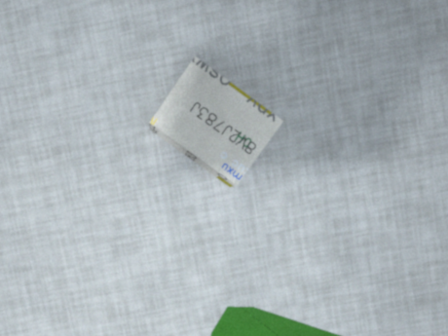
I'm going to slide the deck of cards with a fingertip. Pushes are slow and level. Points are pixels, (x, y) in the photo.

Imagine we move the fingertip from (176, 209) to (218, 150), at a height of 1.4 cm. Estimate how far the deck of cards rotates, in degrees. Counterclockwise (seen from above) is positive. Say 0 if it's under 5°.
16
